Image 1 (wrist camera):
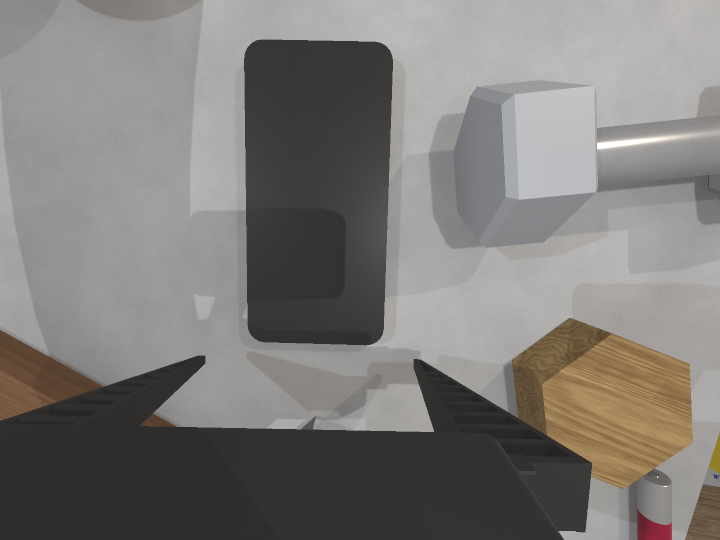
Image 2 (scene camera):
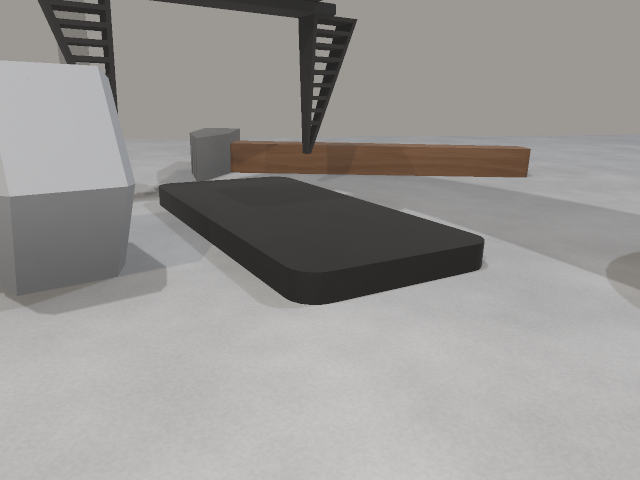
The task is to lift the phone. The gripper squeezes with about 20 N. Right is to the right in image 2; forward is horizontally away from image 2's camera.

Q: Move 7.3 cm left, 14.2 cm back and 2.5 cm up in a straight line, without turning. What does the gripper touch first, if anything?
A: The dumbbell
